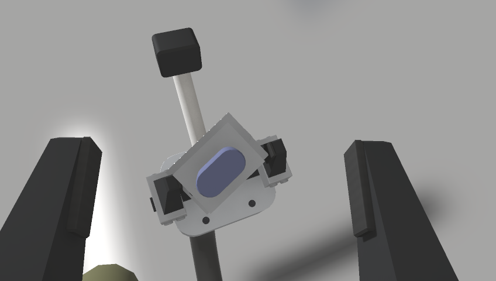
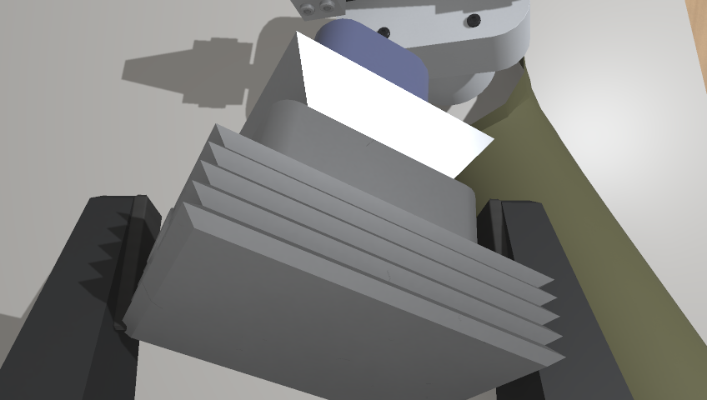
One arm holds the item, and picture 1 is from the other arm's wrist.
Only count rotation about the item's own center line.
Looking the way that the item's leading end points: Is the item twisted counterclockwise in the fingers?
no
